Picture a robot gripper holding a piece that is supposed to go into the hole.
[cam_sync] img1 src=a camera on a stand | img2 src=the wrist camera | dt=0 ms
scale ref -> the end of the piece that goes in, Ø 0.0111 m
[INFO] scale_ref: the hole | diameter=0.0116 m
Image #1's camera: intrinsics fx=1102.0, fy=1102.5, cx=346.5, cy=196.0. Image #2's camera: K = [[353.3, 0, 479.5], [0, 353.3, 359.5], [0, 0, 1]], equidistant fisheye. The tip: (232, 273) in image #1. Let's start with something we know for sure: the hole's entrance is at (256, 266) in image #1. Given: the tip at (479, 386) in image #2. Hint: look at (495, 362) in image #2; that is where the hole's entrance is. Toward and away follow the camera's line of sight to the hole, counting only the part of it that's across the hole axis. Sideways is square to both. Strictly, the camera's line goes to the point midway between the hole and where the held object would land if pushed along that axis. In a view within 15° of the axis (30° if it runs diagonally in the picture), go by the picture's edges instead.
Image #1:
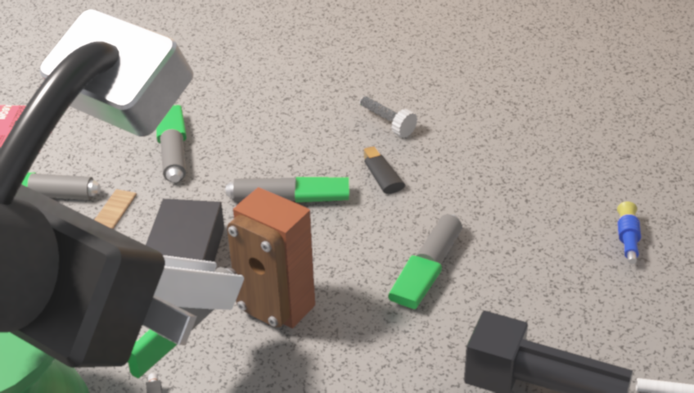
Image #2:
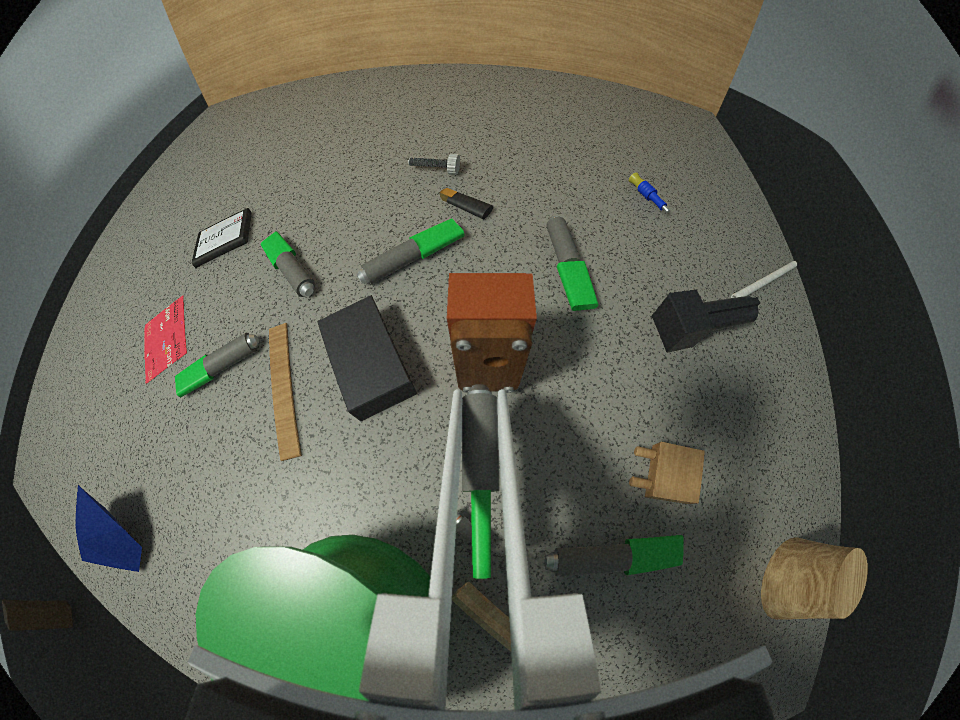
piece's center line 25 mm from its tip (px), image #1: (203, 299)
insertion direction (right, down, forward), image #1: [0.56, -0.54, 0.63]
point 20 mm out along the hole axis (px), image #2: (496, 404)
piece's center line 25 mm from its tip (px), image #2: (480, 442)
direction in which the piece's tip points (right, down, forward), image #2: [-0.01, -0.91, 0.41]
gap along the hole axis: 12.0 mm
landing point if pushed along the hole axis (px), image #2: (479, 361)
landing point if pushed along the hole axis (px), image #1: (246, 260)
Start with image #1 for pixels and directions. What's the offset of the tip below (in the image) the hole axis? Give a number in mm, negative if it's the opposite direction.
-6.1
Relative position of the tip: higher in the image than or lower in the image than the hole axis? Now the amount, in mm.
6.1 mm higher
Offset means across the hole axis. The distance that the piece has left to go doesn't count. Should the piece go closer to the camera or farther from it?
Closer
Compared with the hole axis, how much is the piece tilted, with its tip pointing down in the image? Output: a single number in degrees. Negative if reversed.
0
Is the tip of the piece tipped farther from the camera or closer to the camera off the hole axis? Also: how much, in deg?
1 degree farther
